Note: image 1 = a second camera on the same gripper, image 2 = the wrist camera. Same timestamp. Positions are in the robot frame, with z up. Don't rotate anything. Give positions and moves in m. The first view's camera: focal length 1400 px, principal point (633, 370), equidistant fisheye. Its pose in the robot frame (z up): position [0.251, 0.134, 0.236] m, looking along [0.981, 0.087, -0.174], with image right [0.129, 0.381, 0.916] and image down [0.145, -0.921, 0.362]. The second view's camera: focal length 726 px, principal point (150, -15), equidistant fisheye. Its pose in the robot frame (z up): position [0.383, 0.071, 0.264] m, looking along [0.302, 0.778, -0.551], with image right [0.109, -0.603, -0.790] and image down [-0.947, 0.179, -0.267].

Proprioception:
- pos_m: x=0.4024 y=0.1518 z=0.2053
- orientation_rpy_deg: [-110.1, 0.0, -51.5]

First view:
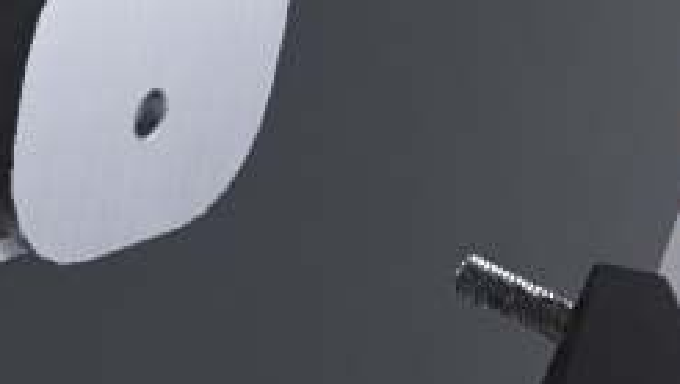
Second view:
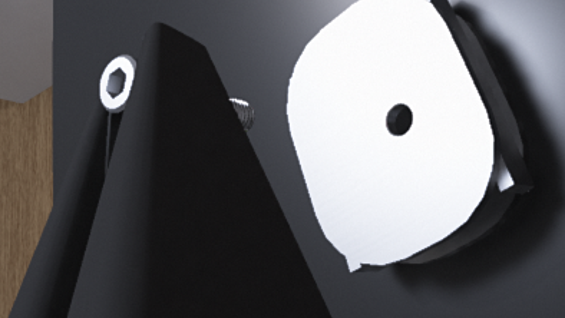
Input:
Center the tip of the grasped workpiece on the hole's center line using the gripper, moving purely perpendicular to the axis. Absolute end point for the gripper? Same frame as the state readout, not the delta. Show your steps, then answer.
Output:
Now at x=0.4024 y=0.1518 z=0.2053
Move by x=0.0072 y=0.0054 z=0.0000
x: 0.4024 + 0.0072 = 0.4096
y: 0.1518 + 0.0054 = 0.1572
z: 0.2053 + 0.0000 = 0.2053
Answer: x=0.4096 y=0.1572 z=0.2053
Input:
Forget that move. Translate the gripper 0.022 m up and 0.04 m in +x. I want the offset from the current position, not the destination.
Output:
x=0.0400 y=0.0000 z=0.0220
